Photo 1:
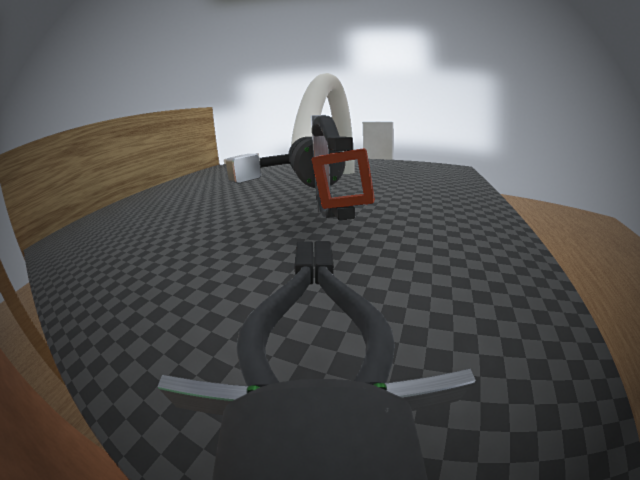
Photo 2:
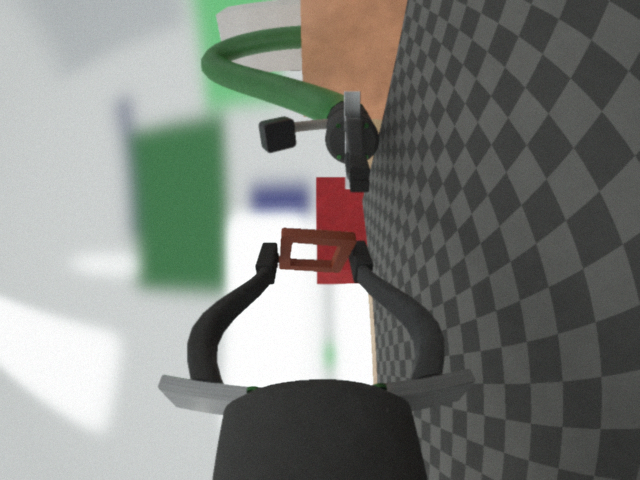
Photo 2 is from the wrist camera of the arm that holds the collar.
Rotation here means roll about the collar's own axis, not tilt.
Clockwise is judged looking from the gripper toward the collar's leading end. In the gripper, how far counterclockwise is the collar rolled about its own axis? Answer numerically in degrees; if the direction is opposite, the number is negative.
-9
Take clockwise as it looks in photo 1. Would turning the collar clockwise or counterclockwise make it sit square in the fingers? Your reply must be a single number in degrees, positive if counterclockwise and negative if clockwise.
-9
